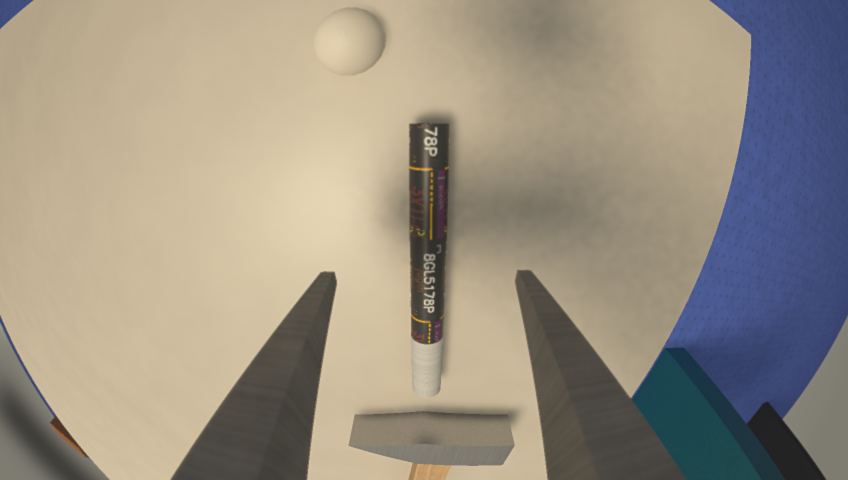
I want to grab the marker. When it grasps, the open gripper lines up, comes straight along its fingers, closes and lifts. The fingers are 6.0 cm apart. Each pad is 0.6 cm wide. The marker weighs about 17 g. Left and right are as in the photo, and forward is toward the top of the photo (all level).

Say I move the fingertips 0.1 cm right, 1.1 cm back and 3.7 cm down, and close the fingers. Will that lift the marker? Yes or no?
Yes
